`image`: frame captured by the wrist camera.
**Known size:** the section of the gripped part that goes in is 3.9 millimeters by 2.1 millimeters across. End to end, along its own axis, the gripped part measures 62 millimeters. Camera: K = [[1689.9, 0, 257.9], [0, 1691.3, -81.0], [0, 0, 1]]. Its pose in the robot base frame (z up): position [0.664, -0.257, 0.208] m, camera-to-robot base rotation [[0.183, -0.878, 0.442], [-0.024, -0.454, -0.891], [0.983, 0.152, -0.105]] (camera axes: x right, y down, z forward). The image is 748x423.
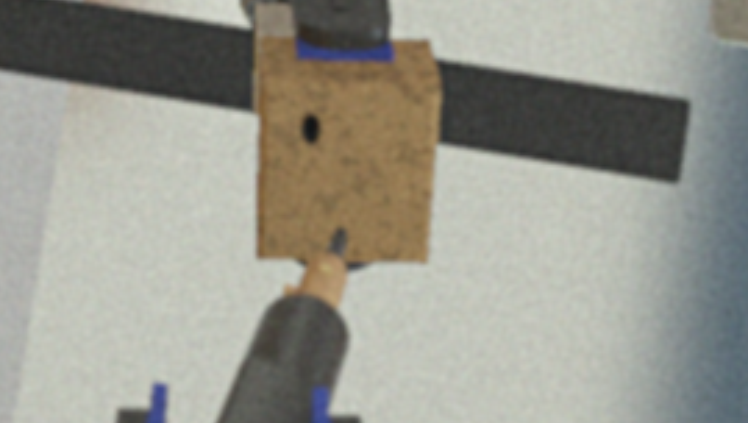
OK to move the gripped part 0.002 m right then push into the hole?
No. That move goes the wrong way. Tilt the gripped part's rear end 13° right, pivoting on its tip. Turn it 11° counterclockwise, as seen from its rear end. Shift the gripped part 0.002 m left. Then guide it straight in.
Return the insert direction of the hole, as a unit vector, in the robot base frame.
[0.70, -0.69, -0.16]
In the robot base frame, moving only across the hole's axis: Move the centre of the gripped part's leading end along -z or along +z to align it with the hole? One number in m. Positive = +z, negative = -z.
-0.002
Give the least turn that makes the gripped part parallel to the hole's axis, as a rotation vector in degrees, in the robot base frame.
[9, 10, -1]
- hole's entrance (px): (311, 129)
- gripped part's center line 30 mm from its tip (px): (283, 389)
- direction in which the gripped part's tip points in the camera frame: [0.23, -0.32, 0.92]
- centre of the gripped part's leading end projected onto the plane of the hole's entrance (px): (328, 130)
